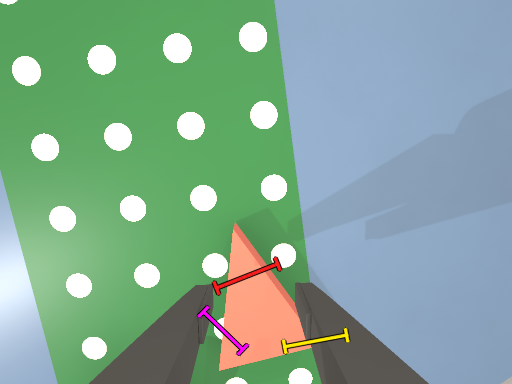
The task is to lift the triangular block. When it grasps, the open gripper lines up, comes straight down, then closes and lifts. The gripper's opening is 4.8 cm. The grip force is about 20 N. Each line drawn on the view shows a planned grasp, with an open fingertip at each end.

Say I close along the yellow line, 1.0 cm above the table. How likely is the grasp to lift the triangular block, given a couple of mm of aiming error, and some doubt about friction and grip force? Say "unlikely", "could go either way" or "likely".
unlikely
